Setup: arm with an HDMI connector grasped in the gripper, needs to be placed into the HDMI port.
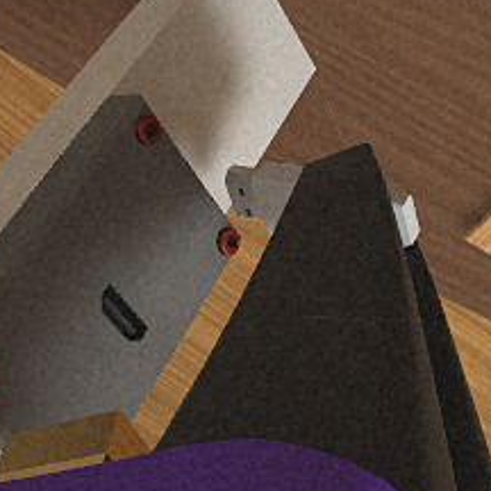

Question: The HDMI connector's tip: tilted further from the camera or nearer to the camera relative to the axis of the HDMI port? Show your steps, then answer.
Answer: If it were straight, the HDMI connector would be seen about 49° from end-on
It's seen about 55° from end-on
Its tail end leans 55 - 49 = 6° further from the camera, so its tip points nearer to the camera
Answer: nearer
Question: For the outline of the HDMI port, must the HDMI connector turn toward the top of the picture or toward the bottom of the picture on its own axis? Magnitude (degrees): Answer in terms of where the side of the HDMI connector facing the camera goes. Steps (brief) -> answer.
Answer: Across its tip, its midline runs from (226,170) to (243,217)
Matched to the HDMI port, that would run from (224,173) to (245,213)
So it's rolled about 9° toward the top of the picture
Answer: 9° down
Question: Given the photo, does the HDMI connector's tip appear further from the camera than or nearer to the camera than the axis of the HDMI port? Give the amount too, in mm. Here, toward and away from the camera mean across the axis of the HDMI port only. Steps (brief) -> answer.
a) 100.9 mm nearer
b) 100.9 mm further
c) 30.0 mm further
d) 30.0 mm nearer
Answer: Tip at (235,194), HDMI port at (122,316)
Gap along the axis ≈ 2.2 mm
Pushed straight in, it lands at (228,193)
Its miss has a component of 95.4 px further from the camera
Scale that way ≈ 3.18 px/mm
Offset = 95.4 / 3.18 = 30.0 mm
Answer: c
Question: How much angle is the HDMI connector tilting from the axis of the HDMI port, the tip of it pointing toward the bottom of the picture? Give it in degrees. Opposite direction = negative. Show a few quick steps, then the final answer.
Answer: Tip at (235,194)
30 mm back along its center line: (348,211)
If it were straight, that would be at (341,196)
The difference has a component of 13.5 px toward the bottom of the picture
At about 4.61 px/mm, that's 13.5 / 4.61 = 2.9 mm
Its tail end leans asin(2.9 / 30) = 6° that way, so its tip points toward the top of the picture
Answer: -6
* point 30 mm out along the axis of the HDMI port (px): (230,334)
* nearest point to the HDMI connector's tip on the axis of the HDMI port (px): (129,318)
